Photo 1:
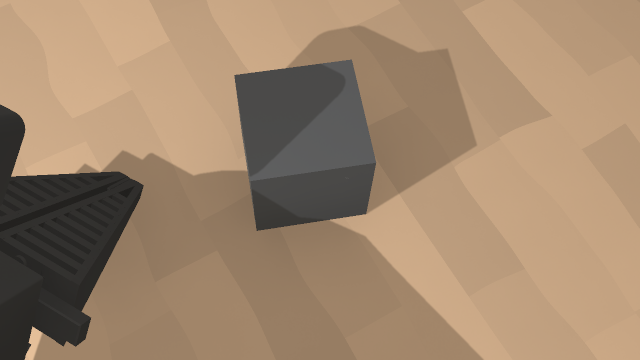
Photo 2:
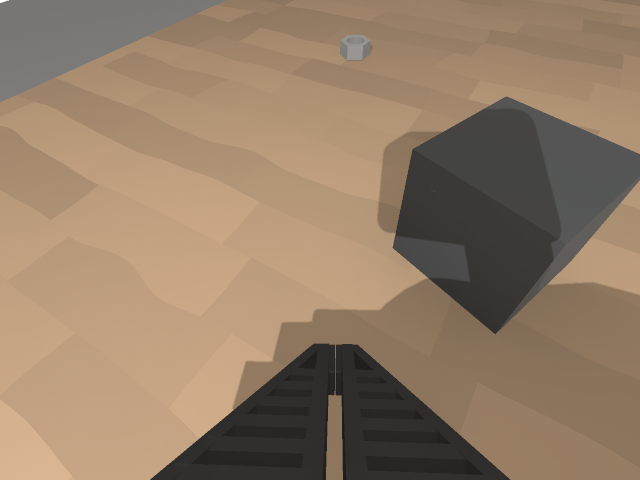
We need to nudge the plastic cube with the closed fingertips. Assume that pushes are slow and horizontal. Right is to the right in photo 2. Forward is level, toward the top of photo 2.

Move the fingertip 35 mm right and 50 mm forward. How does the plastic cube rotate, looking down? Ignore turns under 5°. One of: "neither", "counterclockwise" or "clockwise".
clockwise

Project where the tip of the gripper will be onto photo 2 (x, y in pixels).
[422, 227]

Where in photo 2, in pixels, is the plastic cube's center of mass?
[501, 212]
